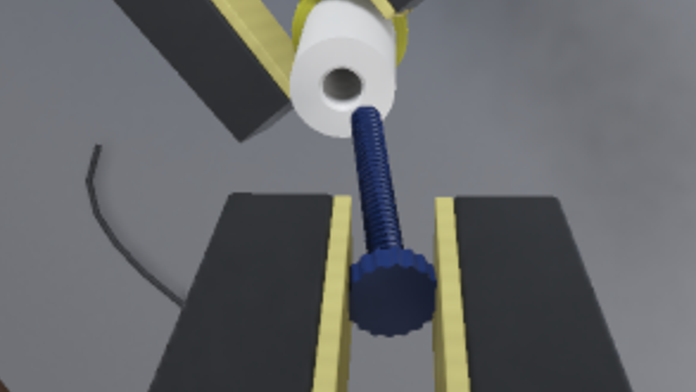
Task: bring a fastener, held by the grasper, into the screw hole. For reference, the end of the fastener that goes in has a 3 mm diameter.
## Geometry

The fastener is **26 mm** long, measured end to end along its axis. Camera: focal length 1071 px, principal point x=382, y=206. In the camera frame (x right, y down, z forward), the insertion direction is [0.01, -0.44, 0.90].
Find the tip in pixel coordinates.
x=365, y=117
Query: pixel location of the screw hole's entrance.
x=342, y=88
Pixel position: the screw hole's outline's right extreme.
x=361, y=90
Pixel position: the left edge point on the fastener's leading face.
x=350, y=117
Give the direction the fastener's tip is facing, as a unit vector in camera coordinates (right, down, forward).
[-0.09, -0.59, 0.80]
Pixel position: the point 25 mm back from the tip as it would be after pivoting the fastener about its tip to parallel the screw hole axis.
x=355, y=243
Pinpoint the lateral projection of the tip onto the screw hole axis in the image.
x=335, y=136
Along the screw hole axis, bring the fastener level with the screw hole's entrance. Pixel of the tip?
x=369, y=71
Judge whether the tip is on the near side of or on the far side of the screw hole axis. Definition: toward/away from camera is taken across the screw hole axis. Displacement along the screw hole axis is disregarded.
Near side
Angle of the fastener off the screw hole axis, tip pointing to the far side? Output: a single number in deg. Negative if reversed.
-10
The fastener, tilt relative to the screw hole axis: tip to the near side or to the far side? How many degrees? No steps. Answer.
Near side, 10 degrees
